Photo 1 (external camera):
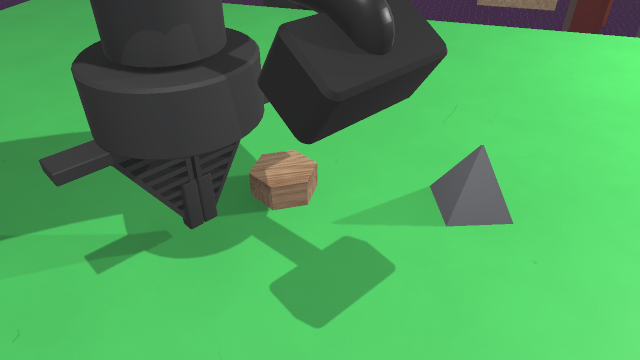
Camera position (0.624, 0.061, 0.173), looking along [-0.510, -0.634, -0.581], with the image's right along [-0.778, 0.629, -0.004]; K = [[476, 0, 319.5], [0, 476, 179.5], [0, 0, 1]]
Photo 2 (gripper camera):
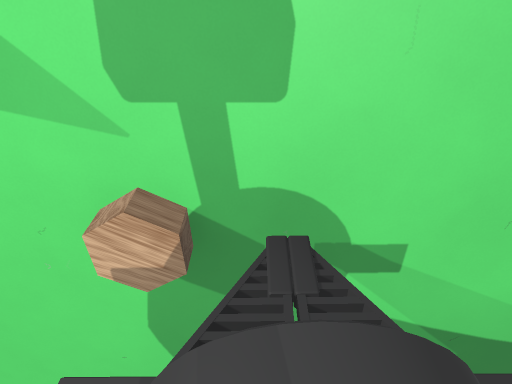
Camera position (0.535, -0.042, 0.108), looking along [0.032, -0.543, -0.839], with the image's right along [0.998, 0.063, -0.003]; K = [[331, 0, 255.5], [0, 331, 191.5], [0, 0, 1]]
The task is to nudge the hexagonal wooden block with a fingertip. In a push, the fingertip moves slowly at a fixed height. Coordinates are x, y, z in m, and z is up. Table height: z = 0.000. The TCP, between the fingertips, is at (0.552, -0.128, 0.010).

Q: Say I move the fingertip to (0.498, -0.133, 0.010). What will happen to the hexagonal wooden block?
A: It slides along with almost no turn.

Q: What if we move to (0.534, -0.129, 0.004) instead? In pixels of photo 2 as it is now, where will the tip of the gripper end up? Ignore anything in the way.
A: (240, 232)
